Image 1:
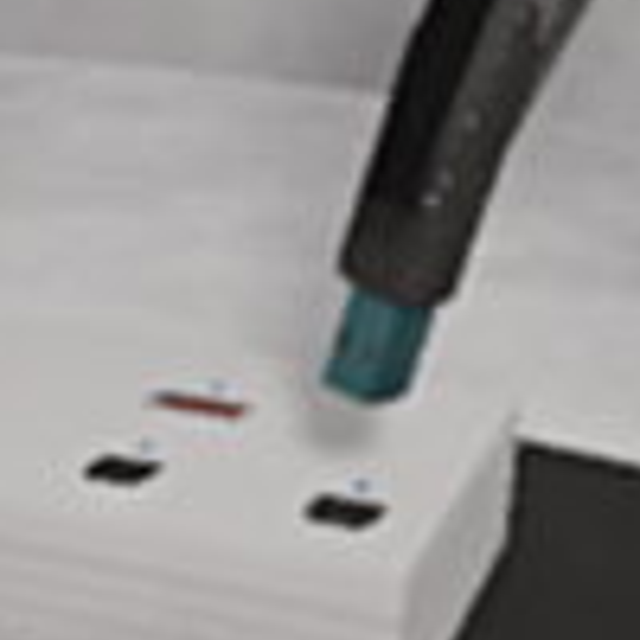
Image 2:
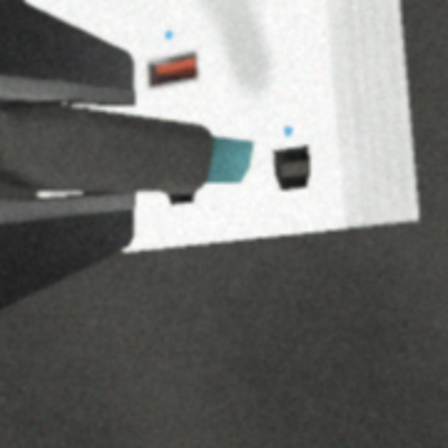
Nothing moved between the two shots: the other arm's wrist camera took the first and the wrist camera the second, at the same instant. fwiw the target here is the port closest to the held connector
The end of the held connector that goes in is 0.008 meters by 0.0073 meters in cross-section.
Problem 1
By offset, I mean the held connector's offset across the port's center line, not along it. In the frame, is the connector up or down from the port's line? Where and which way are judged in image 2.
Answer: It's up from the line in the frame.
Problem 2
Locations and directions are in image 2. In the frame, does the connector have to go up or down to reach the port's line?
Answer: It has to go down in the frame.
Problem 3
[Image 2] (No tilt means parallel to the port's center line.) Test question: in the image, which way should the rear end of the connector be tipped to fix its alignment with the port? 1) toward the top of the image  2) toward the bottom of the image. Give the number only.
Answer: 2
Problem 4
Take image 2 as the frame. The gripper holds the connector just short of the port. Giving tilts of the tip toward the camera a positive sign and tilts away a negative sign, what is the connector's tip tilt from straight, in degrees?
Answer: -13.1°
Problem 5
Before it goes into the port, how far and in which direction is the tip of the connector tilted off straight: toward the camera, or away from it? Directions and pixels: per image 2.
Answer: 13.1° away from the camera
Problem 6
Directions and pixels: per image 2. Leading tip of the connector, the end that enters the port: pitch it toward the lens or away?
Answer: Toward the lens
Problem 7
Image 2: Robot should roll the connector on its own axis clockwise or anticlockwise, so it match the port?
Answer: anticlockwise
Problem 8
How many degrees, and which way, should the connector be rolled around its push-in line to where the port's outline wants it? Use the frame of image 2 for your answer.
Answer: 14.2° counterclockwise.
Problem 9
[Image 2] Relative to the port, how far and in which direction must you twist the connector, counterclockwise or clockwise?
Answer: Twist it 14.2° counterclockwise.
